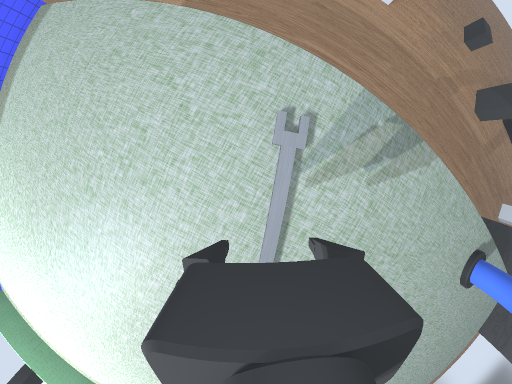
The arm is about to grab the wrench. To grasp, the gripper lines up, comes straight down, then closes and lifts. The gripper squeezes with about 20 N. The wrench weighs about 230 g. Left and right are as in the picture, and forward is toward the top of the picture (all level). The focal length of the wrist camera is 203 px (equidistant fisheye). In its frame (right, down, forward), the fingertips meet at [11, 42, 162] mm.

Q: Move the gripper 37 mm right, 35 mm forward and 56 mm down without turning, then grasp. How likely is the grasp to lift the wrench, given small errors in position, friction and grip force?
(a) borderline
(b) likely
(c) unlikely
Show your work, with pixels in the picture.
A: Open fingertips: [269, 191] and [329, 190]
Their height above the table: 5 mm
Way in: clear.
The fingers overlap it by 4 mm from their tips.
Width at the pads: 16 mm
Once gripped, the pads press on it about 5° from head-on.
Weight: about 230 g
Center of mass: [280, 192], 1 mm horizontally from the middle of where it's gripped
The pads can hold that.
Answer: b
